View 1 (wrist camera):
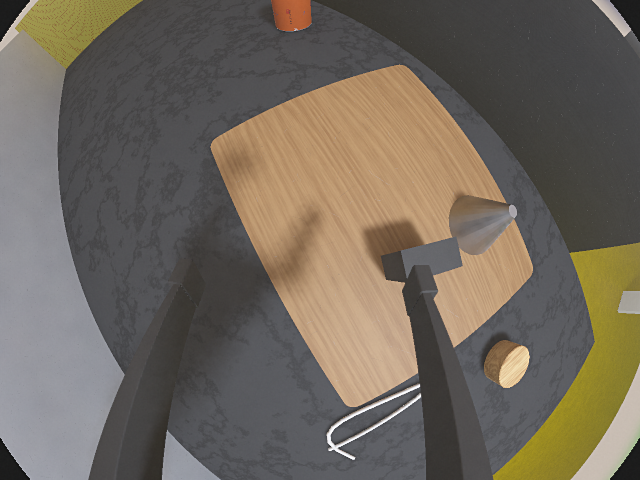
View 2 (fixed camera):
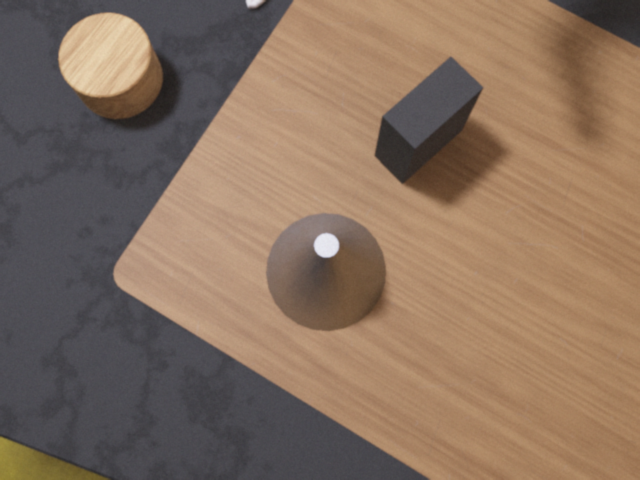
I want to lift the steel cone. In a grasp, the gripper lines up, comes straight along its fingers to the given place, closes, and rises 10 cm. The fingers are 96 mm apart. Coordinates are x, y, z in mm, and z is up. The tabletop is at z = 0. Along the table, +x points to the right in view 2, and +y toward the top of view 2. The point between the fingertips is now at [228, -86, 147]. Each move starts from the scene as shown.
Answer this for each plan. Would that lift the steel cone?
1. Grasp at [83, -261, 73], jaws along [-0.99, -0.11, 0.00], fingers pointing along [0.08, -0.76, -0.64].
No
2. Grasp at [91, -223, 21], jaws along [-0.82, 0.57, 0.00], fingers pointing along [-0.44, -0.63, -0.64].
No
